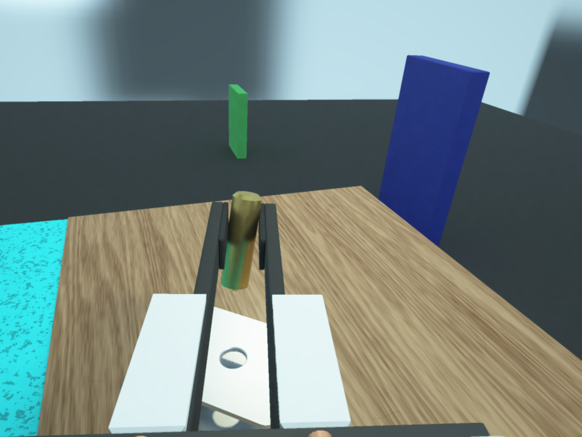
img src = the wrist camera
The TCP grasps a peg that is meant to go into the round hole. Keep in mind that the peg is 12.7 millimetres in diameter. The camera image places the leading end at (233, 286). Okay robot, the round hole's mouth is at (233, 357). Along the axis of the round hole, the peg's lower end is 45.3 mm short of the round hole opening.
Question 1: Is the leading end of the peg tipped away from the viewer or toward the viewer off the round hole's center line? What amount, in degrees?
Toward, 14 deg

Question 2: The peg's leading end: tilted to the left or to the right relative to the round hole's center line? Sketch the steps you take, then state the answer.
Leading end at (233, 286)
30 mm back along its center line: (243, 223)
If it were straight, that would be at (234, 230)
The difference has a component of 9.2 px to the right
At about 2.36 px/mm, that's 9.2 / 2.36 = 3.9 mm
Its rear end leans asin(3.9 / 30) = 7° that way, so its leading end points to the left
=> Left

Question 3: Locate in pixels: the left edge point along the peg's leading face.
(223, 285)

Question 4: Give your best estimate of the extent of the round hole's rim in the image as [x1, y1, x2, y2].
[220, 347, 246, 368]

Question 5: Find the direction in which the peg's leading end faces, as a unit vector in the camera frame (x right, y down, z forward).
[-0.17, 0.96, 0.23]

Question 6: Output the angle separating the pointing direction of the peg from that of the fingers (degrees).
104 deg

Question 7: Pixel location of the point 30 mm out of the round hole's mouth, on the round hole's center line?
(233, 312)

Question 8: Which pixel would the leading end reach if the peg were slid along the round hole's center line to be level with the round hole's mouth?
(233, 357)
